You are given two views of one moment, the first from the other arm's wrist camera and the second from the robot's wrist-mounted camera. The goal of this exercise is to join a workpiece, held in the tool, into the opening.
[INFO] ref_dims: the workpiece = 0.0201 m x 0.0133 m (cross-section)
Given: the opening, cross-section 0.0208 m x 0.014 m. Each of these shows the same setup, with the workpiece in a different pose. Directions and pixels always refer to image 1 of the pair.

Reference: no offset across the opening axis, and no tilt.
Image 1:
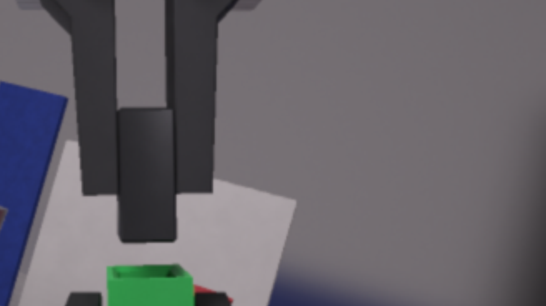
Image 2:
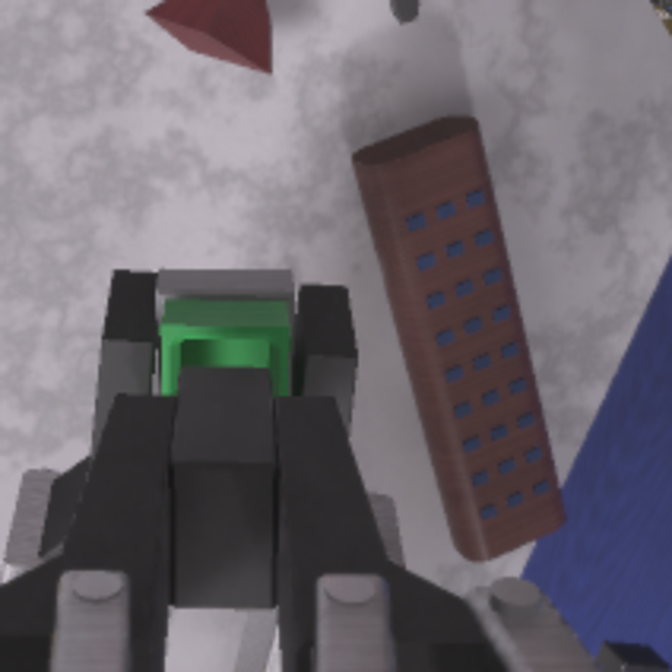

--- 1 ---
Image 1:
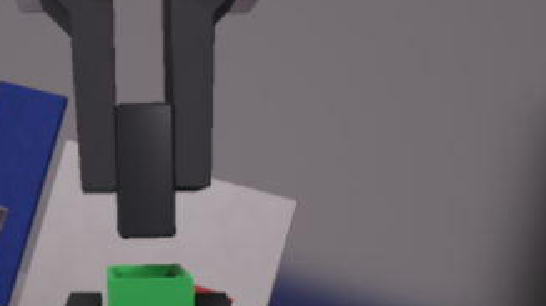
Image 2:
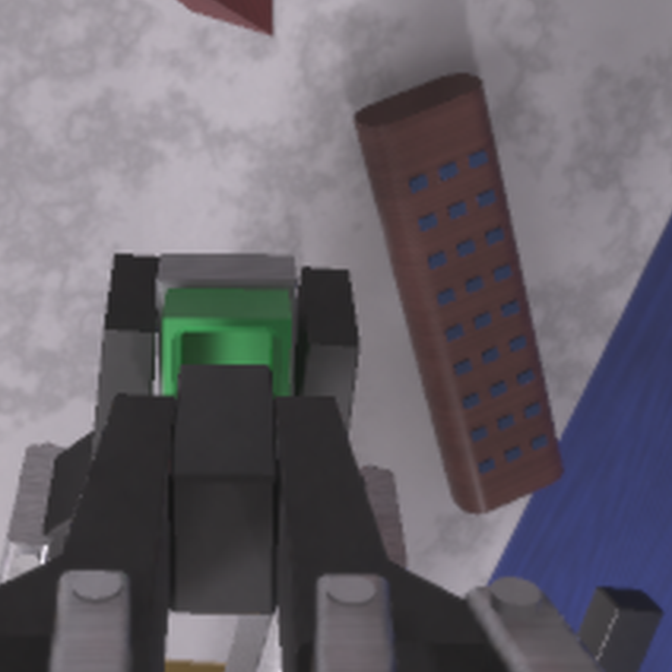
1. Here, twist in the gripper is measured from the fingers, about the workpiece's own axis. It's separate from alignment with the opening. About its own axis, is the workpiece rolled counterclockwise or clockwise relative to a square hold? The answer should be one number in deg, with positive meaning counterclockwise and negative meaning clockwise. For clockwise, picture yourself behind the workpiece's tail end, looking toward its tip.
0
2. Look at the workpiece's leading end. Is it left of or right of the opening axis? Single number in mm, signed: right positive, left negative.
-0.2
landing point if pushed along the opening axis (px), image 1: (145, 271)
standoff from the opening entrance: 8.8 mm

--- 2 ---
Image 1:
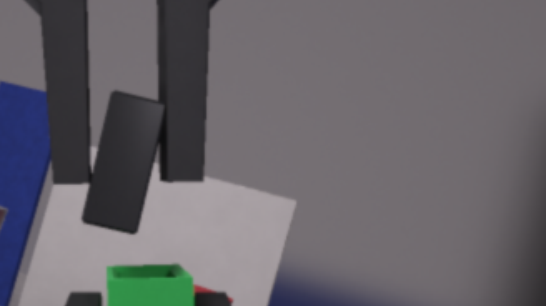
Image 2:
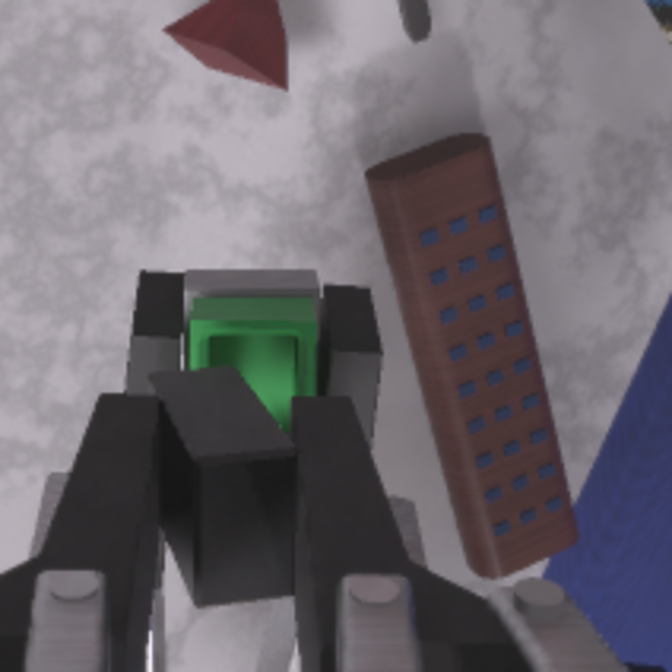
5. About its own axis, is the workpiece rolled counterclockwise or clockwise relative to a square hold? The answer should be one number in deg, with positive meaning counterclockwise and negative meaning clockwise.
0
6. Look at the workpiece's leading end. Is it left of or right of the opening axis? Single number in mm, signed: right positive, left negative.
-9.1
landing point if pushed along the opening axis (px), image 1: (109, 272)
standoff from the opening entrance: 11.1 mm

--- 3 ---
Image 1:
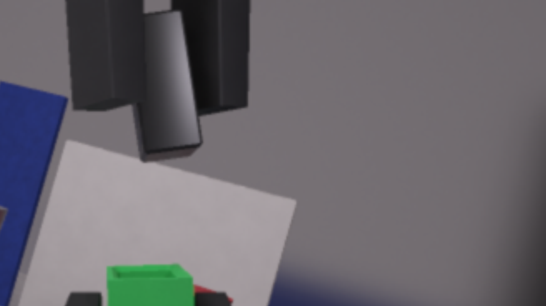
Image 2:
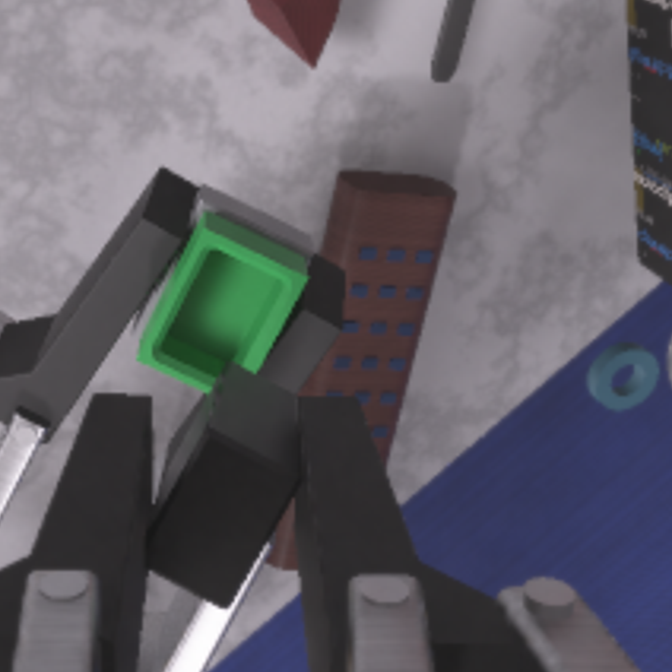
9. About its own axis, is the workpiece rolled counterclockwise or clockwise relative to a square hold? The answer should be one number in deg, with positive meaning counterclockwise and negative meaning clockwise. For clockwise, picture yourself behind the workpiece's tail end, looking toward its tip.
-27
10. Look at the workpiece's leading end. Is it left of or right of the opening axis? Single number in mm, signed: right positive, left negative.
+6.2
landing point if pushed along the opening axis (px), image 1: (172, 273)
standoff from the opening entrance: 27.9 mm
